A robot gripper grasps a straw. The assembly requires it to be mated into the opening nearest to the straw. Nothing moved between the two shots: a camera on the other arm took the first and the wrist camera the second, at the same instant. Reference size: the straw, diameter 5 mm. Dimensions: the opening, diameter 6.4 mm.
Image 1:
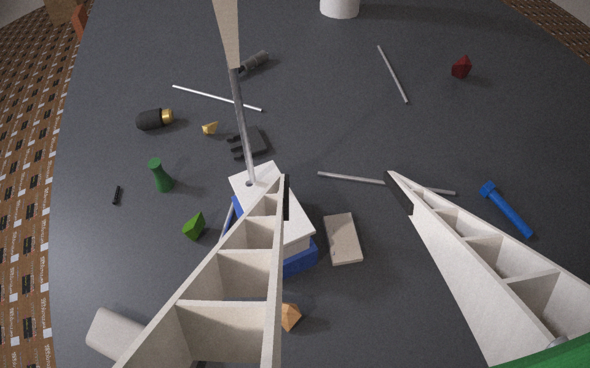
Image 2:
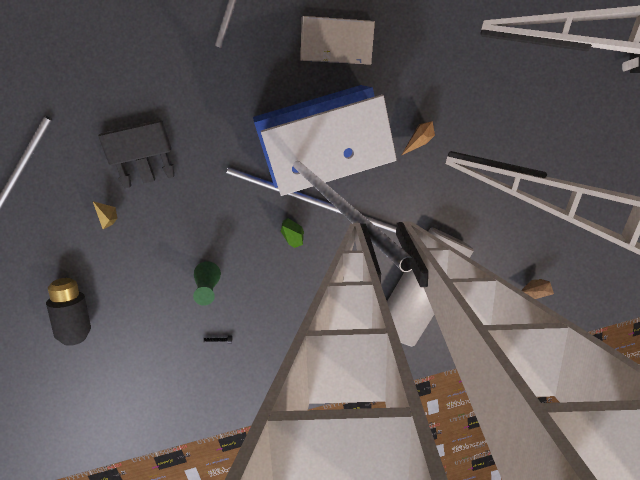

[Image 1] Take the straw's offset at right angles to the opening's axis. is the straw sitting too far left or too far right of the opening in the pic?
too far right
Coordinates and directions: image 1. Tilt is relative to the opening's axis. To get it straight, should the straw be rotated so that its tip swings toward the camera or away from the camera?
Toward the camera
